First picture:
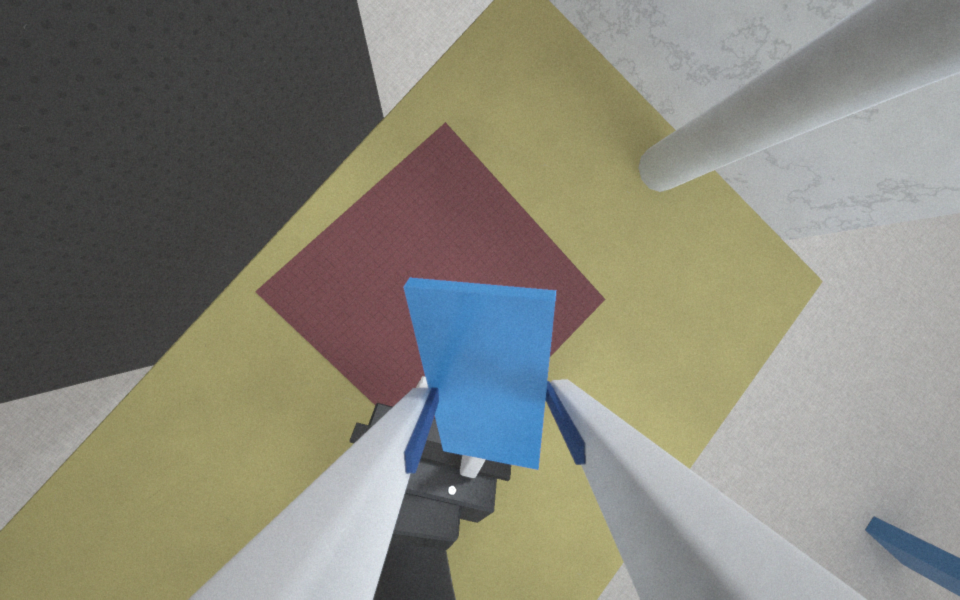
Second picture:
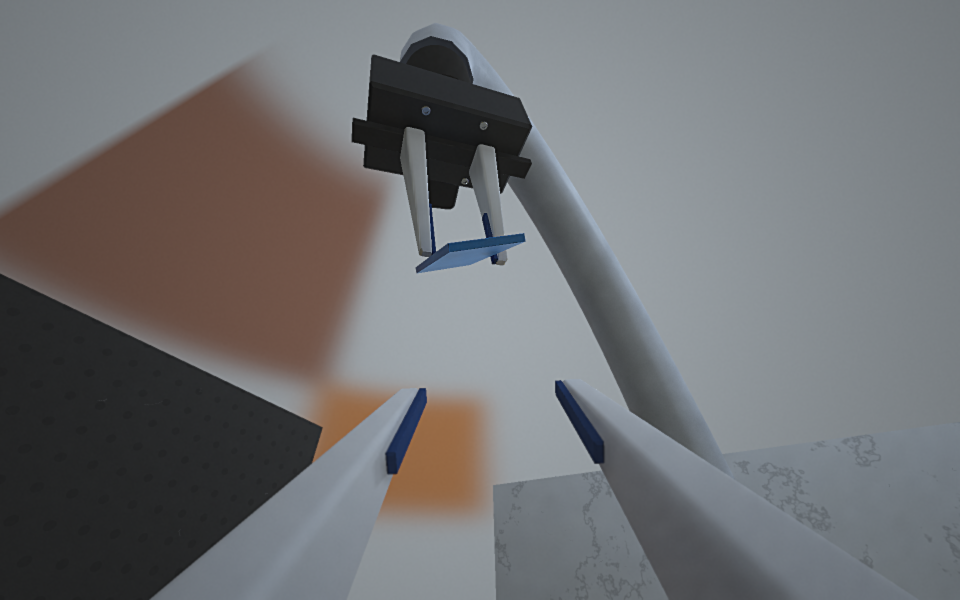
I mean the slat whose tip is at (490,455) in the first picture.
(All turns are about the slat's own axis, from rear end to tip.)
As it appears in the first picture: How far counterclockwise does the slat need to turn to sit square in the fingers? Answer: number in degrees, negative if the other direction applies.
15

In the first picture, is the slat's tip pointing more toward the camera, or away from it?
Away

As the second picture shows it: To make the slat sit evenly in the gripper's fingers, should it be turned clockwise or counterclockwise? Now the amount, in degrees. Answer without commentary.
15° clockwise
